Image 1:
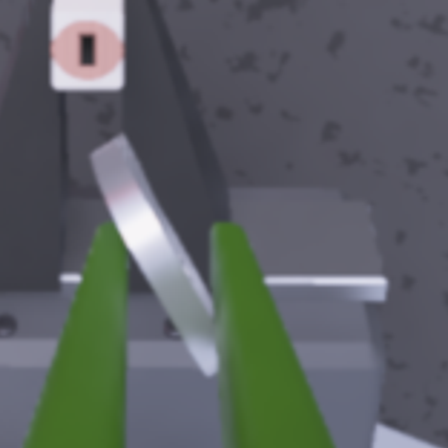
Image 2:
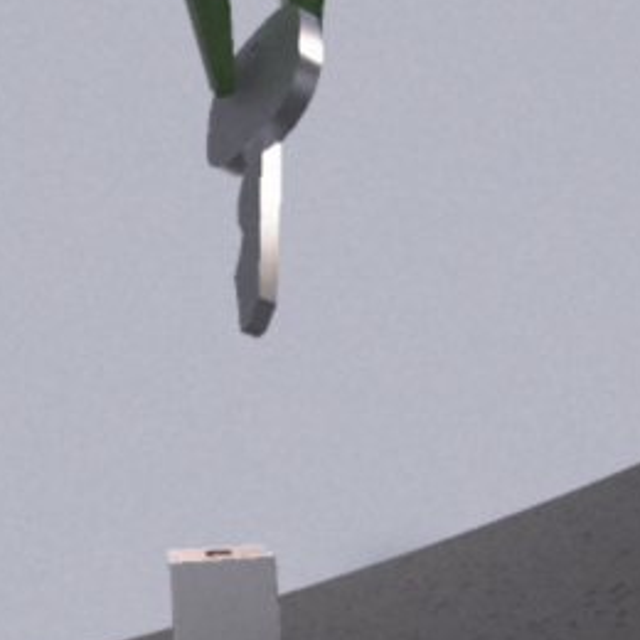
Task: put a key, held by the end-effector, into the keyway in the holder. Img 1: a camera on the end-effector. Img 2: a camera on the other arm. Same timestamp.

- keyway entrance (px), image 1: (87, 50)
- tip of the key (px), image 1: (118, 143)
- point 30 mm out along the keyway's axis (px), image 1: (78, 160)
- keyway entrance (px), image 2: (218, 553)
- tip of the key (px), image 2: (253, 332)
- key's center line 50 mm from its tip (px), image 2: (261, 62)
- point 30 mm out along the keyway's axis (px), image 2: (203, 304)
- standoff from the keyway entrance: 26.3 mm
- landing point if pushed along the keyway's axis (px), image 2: (267, 549)
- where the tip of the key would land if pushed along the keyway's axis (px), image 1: (121, 48)

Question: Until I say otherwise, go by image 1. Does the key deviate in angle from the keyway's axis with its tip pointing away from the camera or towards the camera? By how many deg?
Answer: away, 21°

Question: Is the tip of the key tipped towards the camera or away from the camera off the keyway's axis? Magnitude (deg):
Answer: away, 21°

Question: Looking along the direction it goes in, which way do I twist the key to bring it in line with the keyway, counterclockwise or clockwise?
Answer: Twist it 29° clockwise.

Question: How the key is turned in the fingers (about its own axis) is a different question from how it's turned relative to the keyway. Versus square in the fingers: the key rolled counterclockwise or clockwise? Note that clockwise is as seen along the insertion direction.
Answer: counterclockwise

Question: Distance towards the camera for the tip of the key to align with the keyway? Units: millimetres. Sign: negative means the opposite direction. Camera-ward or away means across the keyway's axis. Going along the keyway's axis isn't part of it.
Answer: -0.6

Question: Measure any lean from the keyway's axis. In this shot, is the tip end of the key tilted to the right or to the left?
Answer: It's tilted to the left.

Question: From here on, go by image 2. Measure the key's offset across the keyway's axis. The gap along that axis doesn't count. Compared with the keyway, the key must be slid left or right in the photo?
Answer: Left

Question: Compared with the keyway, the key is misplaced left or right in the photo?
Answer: Right
